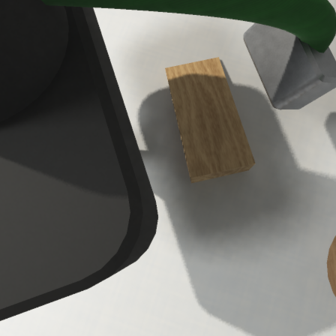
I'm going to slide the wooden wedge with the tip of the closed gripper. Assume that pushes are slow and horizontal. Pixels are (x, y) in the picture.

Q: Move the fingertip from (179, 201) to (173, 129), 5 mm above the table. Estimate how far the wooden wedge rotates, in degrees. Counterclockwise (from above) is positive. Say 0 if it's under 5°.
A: 0
